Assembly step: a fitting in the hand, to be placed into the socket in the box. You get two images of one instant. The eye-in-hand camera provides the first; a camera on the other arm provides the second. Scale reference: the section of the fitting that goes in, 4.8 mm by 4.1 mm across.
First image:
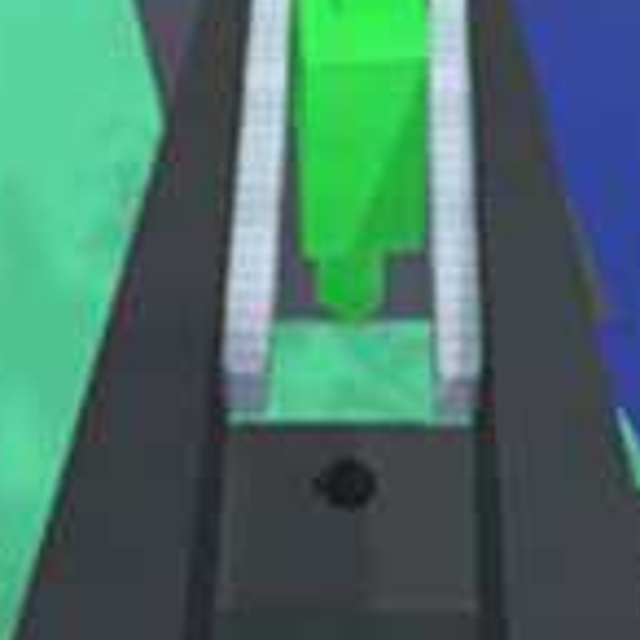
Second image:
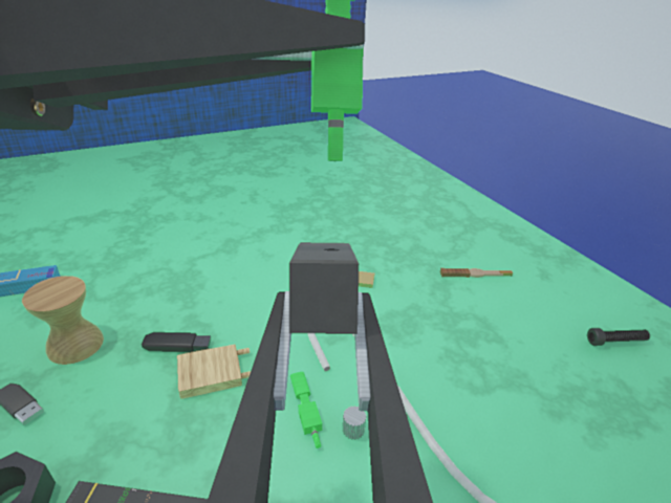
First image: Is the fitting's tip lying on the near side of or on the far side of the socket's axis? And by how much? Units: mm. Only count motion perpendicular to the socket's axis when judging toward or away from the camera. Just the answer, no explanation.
Far side, 1 mm
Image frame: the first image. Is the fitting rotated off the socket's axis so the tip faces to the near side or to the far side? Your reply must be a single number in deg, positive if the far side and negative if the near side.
0
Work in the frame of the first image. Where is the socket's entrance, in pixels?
x=349, y=484
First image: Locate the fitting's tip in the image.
x=353, y=296
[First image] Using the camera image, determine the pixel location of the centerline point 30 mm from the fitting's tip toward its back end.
x=360, y=9
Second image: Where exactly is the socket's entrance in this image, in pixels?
x=331, y=249
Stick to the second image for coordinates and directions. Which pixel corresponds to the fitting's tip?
x=335, y=161
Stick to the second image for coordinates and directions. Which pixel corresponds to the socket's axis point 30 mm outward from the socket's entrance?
x=333, y=138
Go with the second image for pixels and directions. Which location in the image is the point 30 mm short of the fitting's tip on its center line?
x=337, y=43
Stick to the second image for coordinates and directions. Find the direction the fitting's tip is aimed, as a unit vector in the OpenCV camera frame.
[-0.02, 0.99, 0.13]
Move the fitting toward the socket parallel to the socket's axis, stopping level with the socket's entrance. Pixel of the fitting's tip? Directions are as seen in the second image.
x=333, y=249
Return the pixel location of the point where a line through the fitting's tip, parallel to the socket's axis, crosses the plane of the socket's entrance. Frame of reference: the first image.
x=349, y=478
